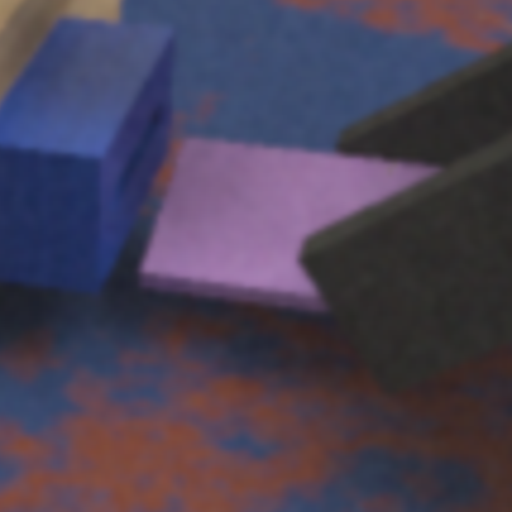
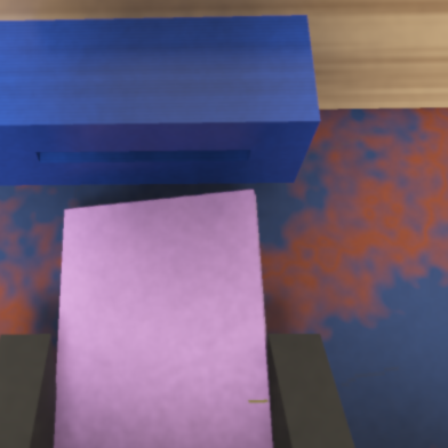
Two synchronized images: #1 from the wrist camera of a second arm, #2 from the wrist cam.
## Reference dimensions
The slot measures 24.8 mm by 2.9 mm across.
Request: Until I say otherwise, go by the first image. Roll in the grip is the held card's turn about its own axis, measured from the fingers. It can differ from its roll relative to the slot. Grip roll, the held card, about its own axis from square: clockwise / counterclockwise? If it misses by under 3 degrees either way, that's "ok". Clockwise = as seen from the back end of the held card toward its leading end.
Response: Counterclockwise
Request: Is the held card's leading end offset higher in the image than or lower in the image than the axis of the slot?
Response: Lower
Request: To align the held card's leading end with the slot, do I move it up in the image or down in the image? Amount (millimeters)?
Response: Up, 5.9 mm
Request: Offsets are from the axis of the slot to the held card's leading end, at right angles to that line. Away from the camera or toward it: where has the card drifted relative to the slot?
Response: Away from it
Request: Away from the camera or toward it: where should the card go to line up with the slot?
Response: Toward it
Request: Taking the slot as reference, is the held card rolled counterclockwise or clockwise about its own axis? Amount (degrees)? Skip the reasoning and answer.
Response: Counterclockwise, 14.1 degrees
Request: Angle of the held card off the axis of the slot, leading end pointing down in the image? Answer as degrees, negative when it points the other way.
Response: 0.0
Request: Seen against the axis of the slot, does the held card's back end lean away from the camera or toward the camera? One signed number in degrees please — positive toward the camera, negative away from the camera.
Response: 0.0
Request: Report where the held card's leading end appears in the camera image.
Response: (162, 209)
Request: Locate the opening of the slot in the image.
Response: (138, 153)
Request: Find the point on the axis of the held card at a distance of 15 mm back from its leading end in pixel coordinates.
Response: (295, 226)
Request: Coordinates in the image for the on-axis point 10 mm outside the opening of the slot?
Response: (227, 164)
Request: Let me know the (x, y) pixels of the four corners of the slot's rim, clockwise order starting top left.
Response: (161, 99), (161, 121), (113, 212), (114, 188)
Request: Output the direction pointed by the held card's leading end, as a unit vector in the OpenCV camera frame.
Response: [-0.96, -0.11, 0.25]
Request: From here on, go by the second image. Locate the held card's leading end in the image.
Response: (157, 201)
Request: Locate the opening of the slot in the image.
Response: (143, 156)
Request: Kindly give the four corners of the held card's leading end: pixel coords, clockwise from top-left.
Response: (64, 208), (253, 188), (255, 194), (70, 214)
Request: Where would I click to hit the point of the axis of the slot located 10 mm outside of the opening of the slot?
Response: (143, 237)
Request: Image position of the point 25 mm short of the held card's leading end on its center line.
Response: (159, 412)
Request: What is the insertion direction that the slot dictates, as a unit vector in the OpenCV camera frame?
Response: [0.01, -0.91, 0.42]
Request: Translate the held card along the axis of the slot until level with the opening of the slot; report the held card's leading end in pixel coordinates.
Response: (157, 182)
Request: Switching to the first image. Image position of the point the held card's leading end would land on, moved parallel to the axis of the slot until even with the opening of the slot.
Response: (139, 206)
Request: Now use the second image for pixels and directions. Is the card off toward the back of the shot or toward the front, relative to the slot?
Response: Toward the back
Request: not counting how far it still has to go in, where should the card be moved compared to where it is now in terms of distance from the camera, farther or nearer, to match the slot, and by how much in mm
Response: nearer, 7.3 mm
